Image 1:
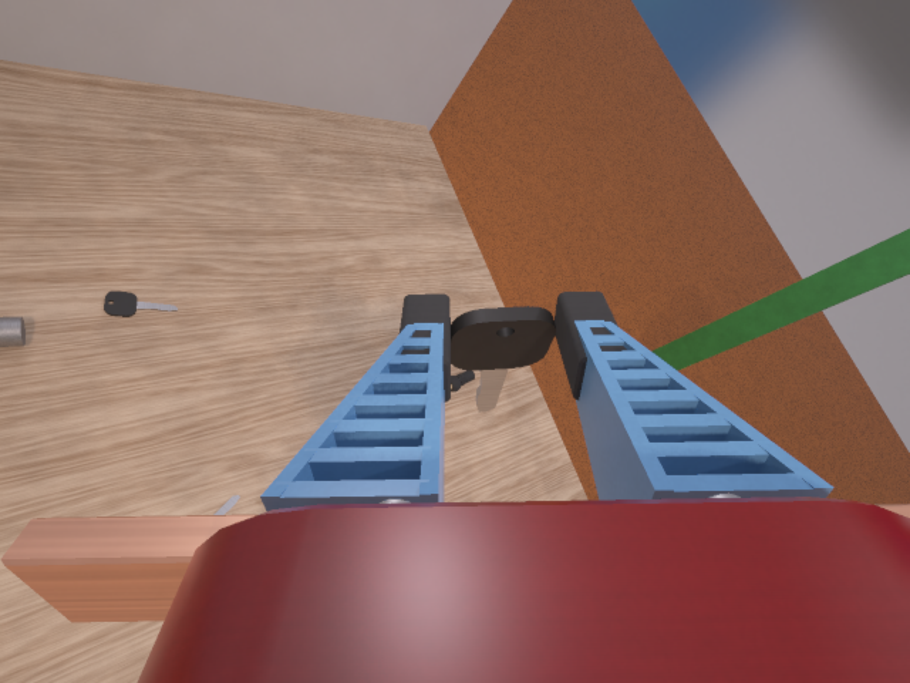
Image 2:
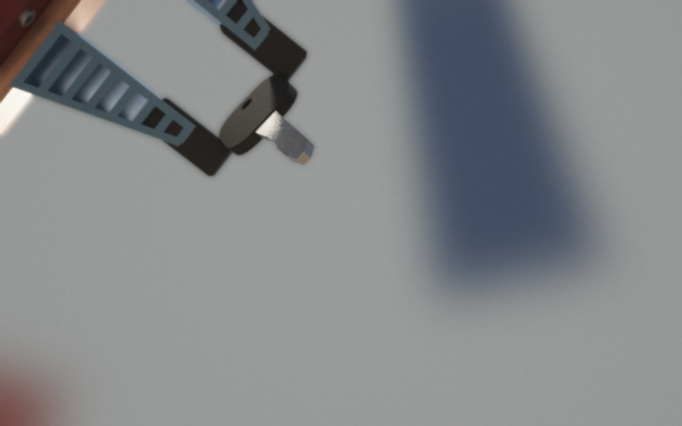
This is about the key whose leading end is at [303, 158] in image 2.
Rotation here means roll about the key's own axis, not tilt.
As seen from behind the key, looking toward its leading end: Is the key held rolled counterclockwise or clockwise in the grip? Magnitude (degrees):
4 deg counterclockwise
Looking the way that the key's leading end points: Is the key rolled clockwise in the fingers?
No
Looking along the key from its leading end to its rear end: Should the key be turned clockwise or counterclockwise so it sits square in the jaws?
Counterclockwise
